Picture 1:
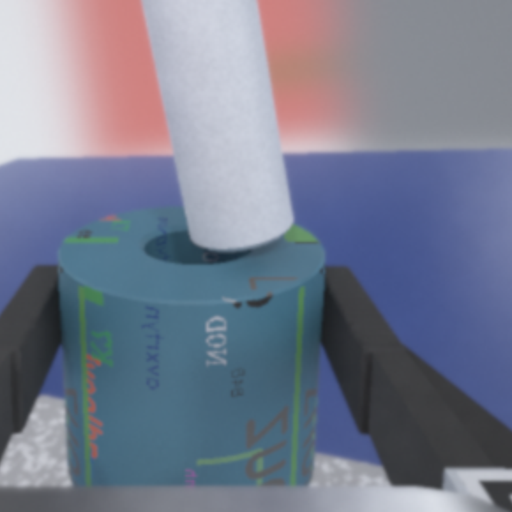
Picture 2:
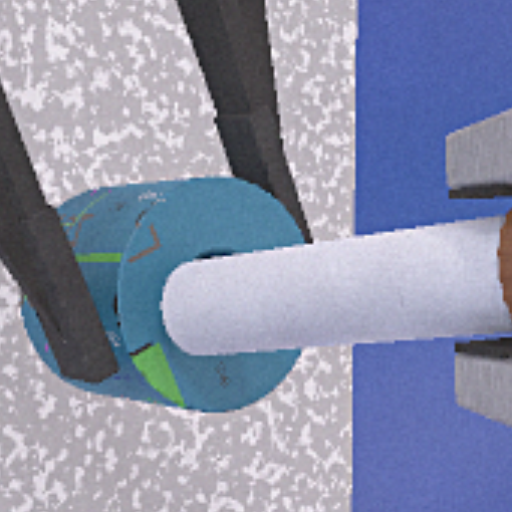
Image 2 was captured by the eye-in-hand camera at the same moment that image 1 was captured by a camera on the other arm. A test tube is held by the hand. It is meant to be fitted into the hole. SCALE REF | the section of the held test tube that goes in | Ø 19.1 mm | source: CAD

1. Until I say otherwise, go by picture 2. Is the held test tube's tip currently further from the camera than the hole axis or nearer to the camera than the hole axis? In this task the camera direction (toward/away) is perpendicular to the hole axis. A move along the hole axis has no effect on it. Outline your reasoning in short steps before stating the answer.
Picture 2: tip at [194, 308], hole at [221, 300]
Picture 1: tip at [242, 232], hole at [196, 242]
Let g be the gap along the axis, d the offset away from picture 2's camera, and s the offset downward in picture 2
s ≈ 2.0 mm
In picture 2 it looks -5.3 mm out along the axis: 0.56 g + 0.83 d - 0.01 s = -5.3
In picture 1 it looks 2.1 mm out along the axis: 0.94 g + 0.16 d + 0.31 s = 2.1
Solving: g = 3.0 mm, d = -8.4 mm
Final answer: Nearer
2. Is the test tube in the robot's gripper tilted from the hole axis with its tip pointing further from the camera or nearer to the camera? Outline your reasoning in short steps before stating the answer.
Tip at [194, 308]
50 mm back along its center line: [389, 286]
If it were straight, that would be at [356, 317]
The difference has a component of 35.0 px further from the camera
At about 4.33 px/mm, that's 35.0 / 4.33 = 8.1 mm
Its rear end leans asin(8.1 / 50) = 9° that way, so its tip points nearer to the camera
Final answer: Nearer
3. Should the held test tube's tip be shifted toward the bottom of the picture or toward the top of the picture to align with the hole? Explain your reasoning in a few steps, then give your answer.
Tip at [194, 308], hole at [221, 300]
Gap along the axis ≈ 3.0 mm
Pushed straight in, it lands at [186, 308]
Its miss has a component of 9.7 px toward the bottom of the picture
Scale that way ≈ 4.86 px/mm
Offset = 9.7 / 4.86 = 2.0 mm
Final answer: Up
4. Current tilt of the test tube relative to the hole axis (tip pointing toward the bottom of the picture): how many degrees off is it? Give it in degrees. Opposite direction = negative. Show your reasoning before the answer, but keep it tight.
Tip at [194, 308]
50 mm back along its center line: [389, 286]
If it were straight, that would be at [356, 317]
The difference has a component of 32.0 px toward the top of the picture
At about 5.79 px/mm, that's 32.0 / 5.79 = 5.5 mm
Its rear end leans asin(5.5 / 50) = 6° that way, so its tip points toward the bottom of the picture
Final answer: 6
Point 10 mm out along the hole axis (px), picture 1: [197, 192]
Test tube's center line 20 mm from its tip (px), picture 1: [222, 127]
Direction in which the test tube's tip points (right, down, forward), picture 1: [0.19, 0.95, 0.24]
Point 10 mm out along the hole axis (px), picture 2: [249, 301]
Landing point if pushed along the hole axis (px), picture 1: [242, 247]
